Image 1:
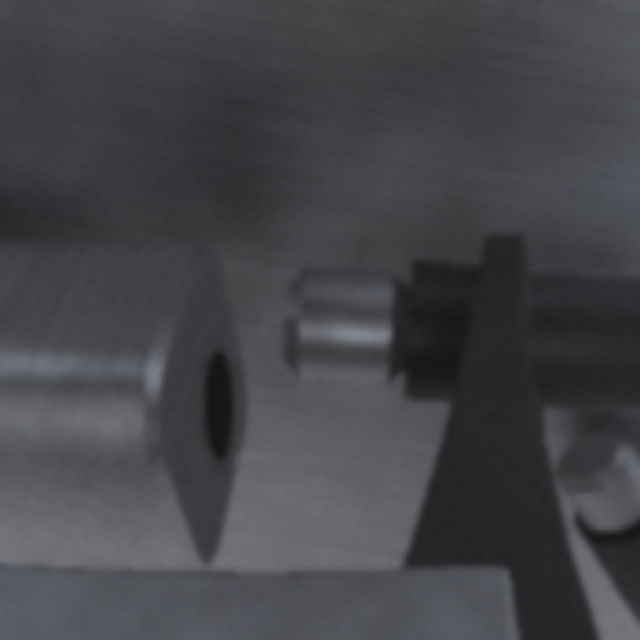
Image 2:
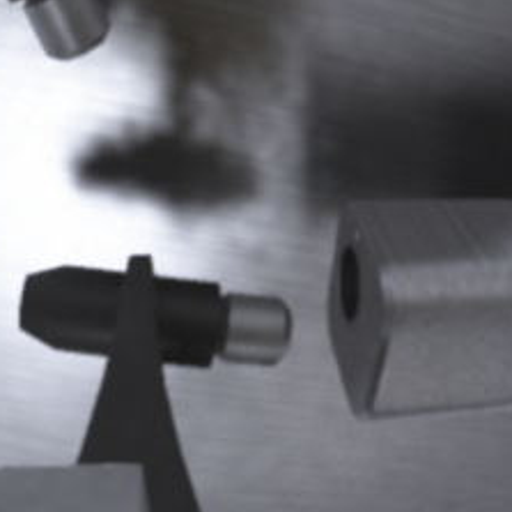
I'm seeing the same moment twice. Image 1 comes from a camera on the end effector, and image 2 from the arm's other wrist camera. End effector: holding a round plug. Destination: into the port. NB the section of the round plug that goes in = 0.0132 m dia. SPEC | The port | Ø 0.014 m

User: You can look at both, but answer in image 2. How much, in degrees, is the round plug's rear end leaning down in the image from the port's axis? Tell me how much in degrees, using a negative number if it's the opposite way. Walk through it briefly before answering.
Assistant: Tip at x=286, y=333
30 mm back along its center line: x=128, y=315
If it were straight, that would be at x=127, y=335
The difference has a component of 19.9 px up in the image
At about 5.36 px/mm, that's 19.9 / 5.36 = 3.7 mm
Its rear end leans asin(3.7 / 30) = 7° that way, so its tip points down in the image
Answer: -7
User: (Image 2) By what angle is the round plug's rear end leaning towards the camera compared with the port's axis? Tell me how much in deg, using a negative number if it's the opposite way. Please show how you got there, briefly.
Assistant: If it were straight, the round plug would be seen about 80° from end-on
It's seen about 77° from end-on
Its rear end leans 80 - 77 = 3° towards the camera, so its tip points away from the camera
Answer: 3
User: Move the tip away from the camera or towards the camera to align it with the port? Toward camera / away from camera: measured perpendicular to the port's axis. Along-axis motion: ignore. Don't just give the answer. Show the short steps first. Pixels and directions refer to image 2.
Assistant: Image 2: tip at x=286, y=333, port at x=349, y=283
Image 1: tip at x=287, y=321, port at x=219, y=405
Let g be the gap along the axis, d the offset away from image 2's camera, and s the offset downward in image 2
s ≈ 8.8 mm
In image 2 it looks 12.1 mm out along the axis: 0.96 g + 0.26 d - 0.01 s = 12.1
In image 1 it looks -9.7 mm across the axis (down is positive): -0.99 d - 0.14 s = -9.7
Solving: g = 10.4 mm, d = 8.6 mm
Answer: Towards
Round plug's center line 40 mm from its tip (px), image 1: x=628, y=341
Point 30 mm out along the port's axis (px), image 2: x=183, y=286
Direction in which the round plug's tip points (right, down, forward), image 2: [0.99, 0.12, 0.01]
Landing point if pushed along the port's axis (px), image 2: x=338, y=331
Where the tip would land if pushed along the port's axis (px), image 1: x=202, y=322
